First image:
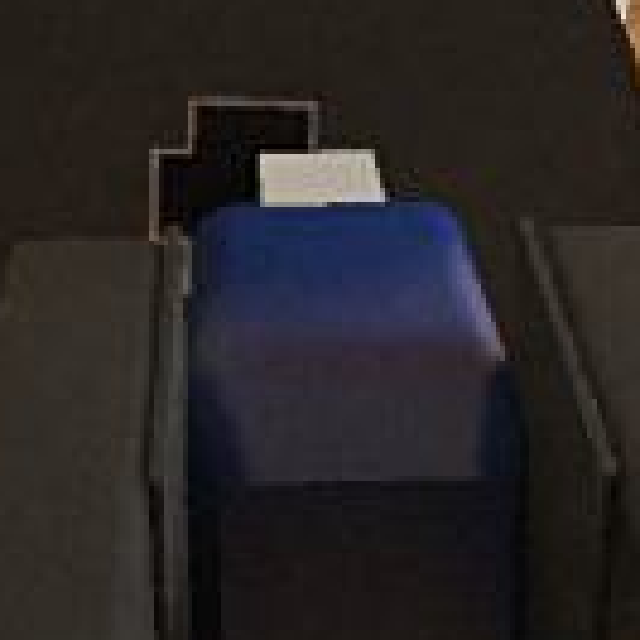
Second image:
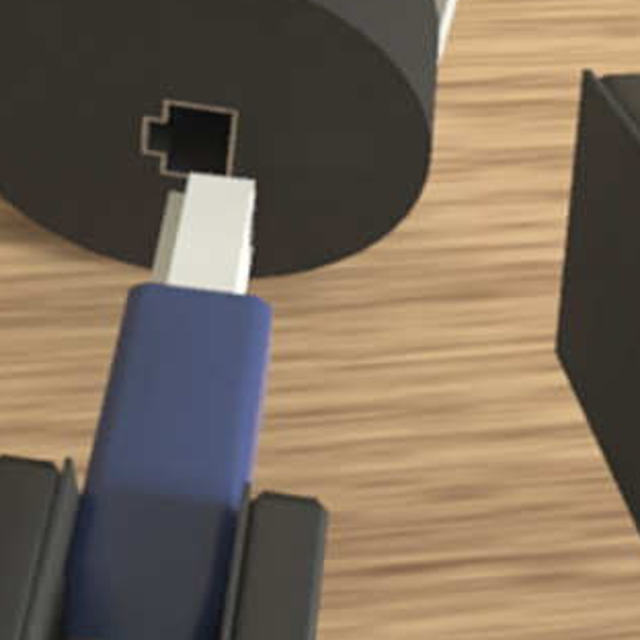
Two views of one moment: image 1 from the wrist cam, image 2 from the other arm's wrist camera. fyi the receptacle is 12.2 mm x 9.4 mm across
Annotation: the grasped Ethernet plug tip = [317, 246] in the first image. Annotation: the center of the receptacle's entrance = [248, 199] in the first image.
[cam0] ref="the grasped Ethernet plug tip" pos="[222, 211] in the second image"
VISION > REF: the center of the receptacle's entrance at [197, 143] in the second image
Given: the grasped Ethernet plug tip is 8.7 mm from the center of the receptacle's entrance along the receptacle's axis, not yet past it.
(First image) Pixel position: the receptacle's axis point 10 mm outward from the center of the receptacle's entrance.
[250, 253]
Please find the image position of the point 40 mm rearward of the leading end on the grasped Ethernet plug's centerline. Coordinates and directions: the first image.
[353, 514]
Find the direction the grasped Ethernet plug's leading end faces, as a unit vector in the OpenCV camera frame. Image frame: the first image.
[-0.02, -0.34, 0.94]
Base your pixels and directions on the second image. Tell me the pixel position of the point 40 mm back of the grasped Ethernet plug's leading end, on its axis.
[157, 562]
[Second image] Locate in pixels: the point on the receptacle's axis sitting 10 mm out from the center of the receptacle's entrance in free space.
[183, 215]
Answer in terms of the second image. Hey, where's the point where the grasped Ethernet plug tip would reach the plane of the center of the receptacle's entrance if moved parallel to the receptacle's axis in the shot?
[233, 147]
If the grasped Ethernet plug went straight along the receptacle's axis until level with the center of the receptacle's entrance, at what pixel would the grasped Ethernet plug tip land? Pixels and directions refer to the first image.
[312, 199]
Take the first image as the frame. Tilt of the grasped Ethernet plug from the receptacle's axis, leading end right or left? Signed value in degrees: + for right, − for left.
0
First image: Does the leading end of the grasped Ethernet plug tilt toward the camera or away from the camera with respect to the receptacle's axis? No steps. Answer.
Away
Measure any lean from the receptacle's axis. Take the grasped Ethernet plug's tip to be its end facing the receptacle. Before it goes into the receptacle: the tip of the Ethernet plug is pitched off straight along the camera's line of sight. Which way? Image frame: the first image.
Away from the lens
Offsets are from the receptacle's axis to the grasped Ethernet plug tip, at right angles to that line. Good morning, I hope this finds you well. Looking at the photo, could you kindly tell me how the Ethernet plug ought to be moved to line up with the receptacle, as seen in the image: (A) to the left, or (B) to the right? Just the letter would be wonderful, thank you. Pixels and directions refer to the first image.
A
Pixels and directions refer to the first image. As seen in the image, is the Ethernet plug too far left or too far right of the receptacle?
Too far right
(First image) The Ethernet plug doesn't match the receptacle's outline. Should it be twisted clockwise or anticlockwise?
clockwise
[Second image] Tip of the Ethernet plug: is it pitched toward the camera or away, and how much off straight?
Away, 3°
